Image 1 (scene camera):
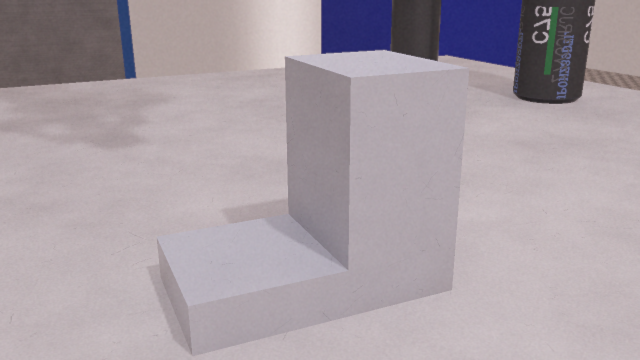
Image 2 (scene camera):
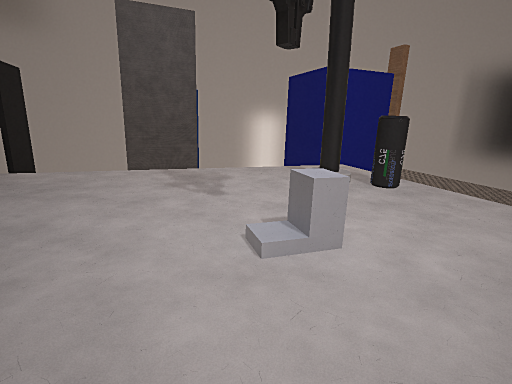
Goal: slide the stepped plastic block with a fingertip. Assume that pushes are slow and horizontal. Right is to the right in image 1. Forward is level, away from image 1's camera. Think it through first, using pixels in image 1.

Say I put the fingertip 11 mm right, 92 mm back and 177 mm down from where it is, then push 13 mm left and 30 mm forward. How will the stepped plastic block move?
Center of mass: [343, 193]
Path: [280, 342] to [239, 281]
Looking along the push, its line passes 39 mm left of the center of mass.
Pushing on the left turns it clockwise.
Answer: It slides, and turns clockwise by about 15° (seen from above).
